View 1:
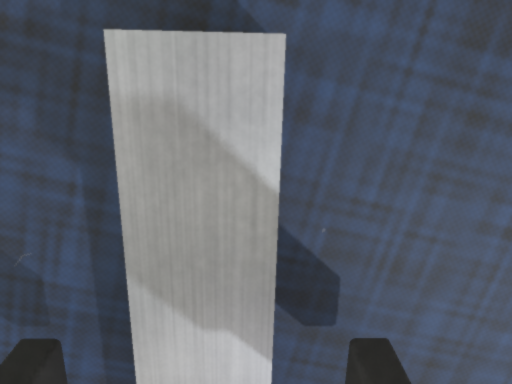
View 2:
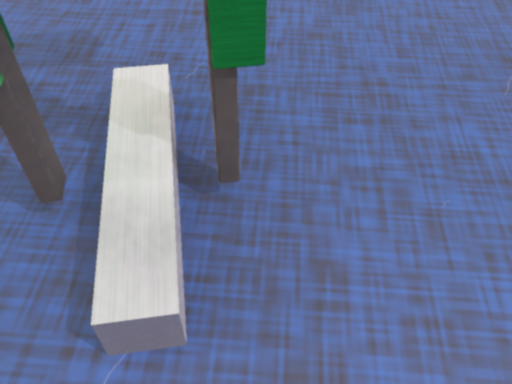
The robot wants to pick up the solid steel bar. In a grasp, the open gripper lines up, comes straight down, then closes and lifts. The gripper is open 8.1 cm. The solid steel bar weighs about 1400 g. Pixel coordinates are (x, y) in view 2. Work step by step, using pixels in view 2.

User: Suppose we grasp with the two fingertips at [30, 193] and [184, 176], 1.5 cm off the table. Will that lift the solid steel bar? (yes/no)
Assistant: Way in: clear.
The fingers overlap it by 1.5 cm from their tips.
Width at the pads: 3.3 cm
Once gripped, the pads press on it head-on.
Weight: about 1400 g
Center of mass: [143, 182], 0.1 cm horizontally from the middle of where it's gripped
The pads can hold that.
Answer: yes
